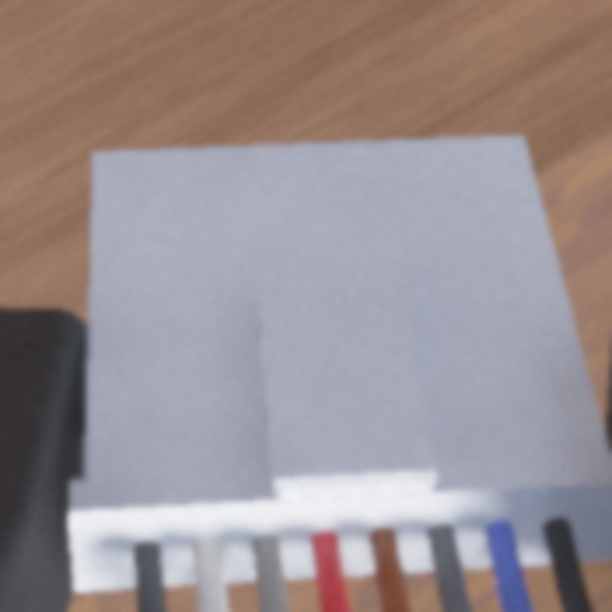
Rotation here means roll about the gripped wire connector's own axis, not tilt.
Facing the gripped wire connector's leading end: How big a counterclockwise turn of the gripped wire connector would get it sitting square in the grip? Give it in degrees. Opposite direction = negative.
-2
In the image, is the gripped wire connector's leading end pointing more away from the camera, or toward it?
Away
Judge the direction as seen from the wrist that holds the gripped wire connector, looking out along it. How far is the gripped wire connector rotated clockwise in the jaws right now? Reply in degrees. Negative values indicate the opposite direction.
2
